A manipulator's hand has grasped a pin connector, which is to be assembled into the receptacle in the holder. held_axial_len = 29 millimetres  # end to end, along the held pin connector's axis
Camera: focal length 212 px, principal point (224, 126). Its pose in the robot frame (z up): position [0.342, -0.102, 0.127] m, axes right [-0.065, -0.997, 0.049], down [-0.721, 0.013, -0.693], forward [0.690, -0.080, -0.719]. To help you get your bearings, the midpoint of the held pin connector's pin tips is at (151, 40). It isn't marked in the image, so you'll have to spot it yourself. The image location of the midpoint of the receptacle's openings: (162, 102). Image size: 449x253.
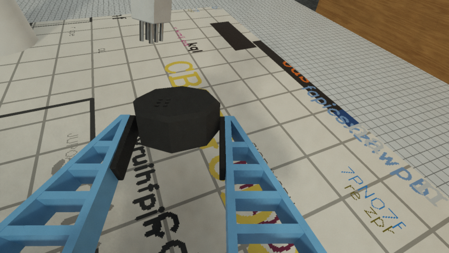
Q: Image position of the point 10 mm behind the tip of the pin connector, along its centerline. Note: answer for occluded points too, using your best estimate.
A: (152, 9)
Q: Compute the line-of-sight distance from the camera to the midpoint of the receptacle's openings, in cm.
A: 9.8 cm
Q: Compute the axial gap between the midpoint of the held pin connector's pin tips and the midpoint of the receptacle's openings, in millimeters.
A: 26 mm
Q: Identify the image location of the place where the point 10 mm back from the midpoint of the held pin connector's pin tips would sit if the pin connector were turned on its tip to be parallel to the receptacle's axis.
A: (147, 9)
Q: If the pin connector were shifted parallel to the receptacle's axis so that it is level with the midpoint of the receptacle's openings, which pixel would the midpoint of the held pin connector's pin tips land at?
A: (160, 107)
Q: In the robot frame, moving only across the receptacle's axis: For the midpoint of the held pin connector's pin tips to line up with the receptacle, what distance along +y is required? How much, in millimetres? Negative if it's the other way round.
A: 0
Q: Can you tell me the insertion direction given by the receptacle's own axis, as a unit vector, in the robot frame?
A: [-0.29, 0.00, -0.96]
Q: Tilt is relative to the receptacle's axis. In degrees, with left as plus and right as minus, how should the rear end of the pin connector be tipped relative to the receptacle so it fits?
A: +9°
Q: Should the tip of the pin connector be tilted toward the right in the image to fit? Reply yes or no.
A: yes
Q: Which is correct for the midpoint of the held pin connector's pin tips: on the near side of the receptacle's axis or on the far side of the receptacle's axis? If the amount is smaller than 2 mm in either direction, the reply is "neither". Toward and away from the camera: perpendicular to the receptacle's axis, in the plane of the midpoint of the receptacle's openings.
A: near side
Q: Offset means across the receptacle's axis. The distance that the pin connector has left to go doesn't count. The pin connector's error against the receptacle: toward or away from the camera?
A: Toward
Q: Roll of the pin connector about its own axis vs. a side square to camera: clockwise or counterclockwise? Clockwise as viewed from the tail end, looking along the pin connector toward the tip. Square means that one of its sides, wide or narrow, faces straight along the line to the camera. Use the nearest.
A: clockwise
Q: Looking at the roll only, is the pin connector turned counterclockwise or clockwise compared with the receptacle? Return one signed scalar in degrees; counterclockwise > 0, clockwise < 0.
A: -16
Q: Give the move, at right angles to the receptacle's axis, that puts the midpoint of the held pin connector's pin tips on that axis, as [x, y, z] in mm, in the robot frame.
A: [4.7, -0.2, -1.4]
